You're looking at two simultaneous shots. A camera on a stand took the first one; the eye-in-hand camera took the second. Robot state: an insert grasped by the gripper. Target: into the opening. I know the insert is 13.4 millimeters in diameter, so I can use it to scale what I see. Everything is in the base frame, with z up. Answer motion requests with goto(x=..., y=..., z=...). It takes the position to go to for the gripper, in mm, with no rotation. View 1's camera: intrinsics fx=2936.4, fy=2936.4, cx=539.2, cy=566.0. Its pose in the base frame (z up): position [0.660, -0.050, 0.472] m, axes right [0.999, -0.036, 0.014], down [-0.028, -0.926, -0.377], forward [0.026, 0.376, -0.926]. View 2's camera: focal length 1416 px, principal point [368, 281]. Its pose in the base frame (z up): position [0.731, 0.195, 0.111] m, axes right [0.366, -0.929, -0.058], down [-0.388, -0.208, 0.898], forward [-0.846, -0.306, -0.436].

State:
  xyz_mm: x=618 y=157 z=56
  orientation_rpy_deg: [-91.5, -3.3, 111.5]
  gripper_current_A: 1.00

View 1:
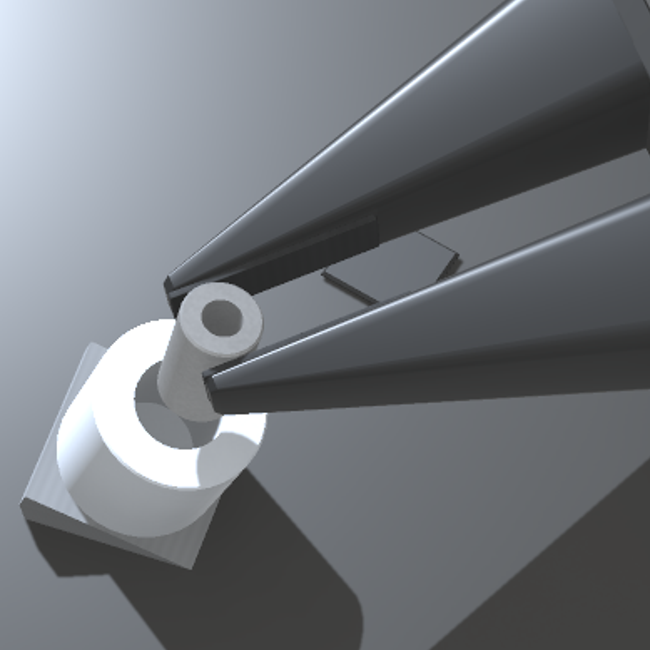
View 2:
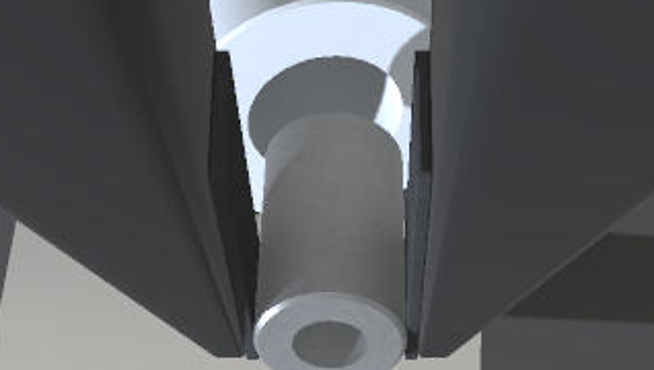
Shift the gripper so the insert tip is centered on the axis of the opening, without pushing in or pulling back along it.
goto(x=617, y=156, z=56)
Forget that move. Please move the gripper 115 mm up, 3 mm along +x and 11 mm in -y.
goto(x=621, y=146, z=171)
